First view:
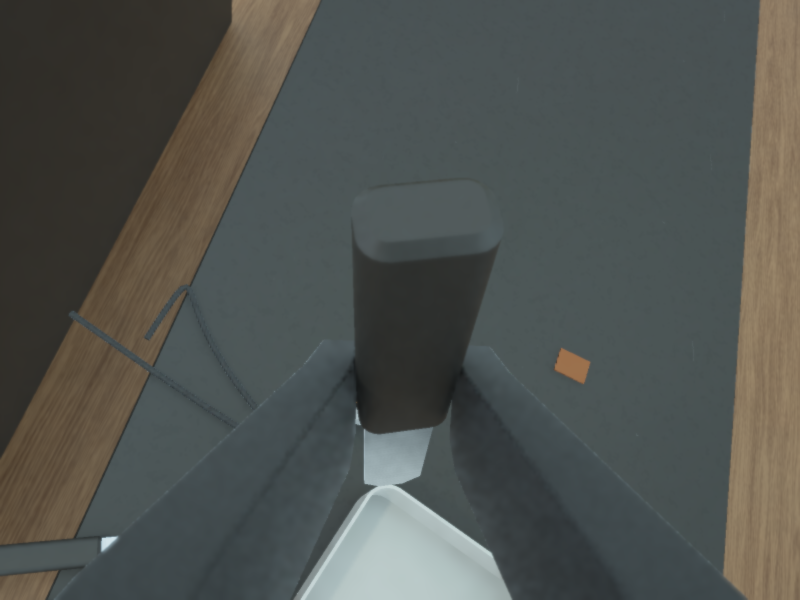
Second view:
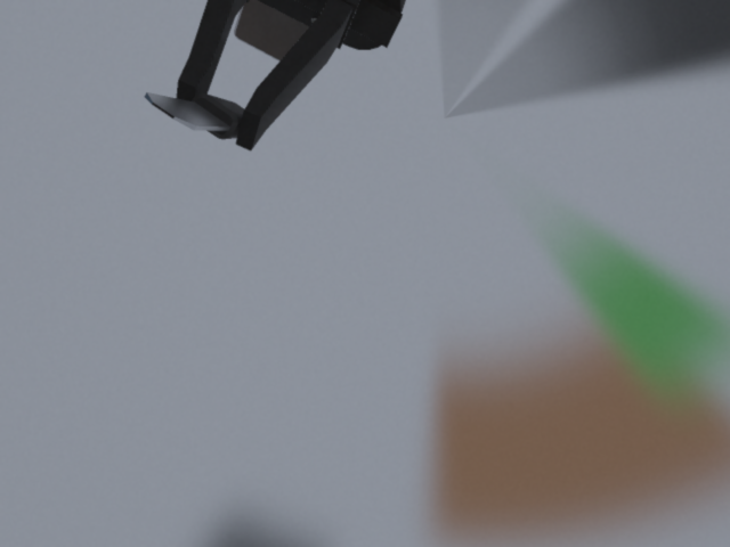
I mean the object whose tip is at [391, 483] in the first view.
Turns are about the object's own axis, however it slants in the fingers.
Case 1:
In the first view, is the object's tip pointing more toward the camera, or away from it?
Away

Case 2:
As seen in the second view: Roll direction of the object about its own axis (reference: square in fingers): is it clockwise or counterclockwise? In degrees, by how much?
Clockwise, 11°
